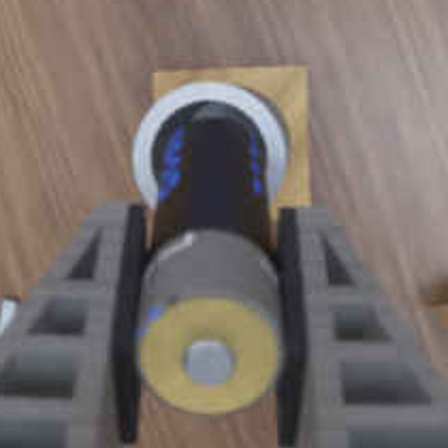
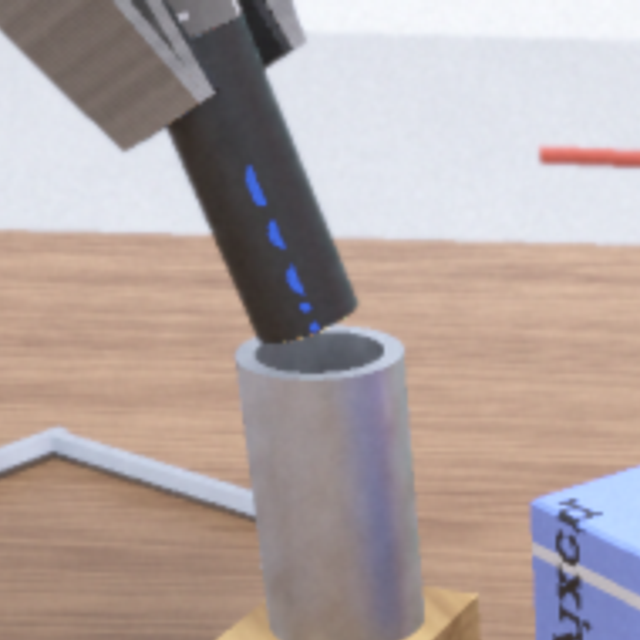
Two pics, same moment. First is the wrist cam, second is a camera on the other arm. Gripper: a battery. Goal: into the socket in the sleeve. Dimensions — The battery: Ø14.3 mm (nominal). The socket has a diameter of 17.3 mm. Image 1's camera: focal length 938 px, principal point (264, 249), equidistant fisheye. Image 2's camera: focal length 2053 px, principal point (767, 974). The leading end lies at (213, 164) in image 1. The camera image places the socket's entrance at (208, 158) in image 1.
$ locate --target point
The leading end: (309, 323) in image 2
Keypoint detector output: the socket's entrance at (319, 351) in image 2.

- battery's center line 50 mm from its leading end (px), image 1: (209, 358)
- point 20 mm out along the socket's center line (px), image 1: (191, 169)
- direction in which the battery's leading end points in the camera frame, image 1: [-0.04, -0.44, 0.90]
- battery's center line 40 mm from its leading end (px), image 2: (177, 8)
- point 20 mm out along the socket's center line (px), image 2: (303, 197)
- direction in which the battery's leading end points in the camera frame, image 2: [0.28, 0.79, 0.54]
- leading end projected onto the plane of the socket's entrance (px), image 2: (312, 353)
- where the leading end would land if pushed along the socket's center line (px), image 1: (216, 162)

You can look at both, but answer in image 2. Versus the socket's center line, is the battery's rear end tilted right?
no

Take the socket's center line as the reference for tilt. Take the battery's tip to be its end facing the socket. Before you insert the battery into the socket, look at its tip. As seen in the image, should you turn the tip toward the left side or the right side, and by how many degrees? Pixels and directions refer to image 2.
The left side, 17 degrees

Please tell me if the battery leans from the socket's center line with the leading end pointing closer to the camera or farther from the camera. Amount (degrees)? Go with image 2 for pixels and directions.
closer, 5°

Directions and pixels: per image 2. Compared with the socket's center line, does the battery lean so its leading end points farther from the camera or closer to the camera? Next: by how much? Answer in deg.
closer, 5°

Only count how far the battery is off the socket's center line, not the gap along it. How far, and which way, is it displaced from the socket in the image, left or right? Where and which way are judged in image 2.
1.0 mm left

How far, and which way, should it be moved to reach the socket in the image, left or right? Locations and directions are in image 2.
1.0 mm right

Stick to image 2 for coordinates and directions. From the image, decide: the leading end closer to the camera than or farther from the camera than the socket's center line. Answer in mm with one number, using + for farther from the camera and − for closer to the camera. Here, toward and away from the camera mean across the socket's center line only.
-0.7

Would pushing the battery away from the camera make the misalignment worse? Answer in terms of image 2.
No

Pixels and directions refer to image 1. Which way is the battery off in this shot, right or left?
It's off to the right.
